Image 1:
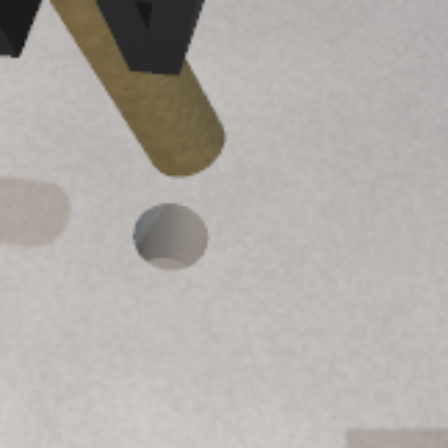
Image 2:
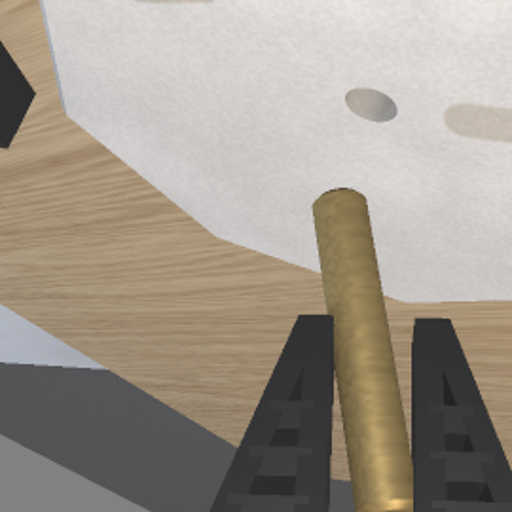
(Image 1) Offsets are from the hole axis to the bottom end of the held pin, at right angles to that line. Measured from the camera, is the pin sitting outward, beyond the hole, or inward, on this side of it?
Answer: Outward
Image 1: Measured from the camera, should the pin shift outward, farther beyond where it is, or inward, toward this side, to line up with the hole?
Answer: Inward
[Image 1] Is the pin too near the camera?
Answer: No
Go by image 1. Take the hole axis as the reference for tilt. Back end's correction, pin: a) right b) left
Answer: a
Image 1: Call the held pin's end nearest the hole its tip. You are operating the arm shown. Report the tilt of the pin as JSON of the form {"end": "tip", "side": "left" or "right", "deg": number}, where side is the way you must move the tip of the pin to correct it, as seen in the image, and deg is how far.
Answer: {"end": "tip", "side": "left", "deg": 24.4}
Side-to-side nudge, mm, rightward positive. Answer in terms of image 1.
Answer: -1 mm
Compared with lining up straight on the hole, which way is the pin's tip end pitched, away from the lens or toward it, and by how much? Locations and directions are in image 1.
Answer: Toward the lens, 4.8°
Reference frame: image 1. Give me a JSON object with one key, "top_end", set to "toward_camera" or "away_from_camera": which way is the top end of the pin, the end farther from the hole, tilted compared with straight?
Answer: {"top_end": "away_from_camera"}
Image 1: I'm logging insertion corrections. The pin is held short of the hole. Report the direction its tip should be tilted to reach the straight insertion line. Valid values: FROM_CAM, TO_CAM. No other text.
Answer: FROM_CAM
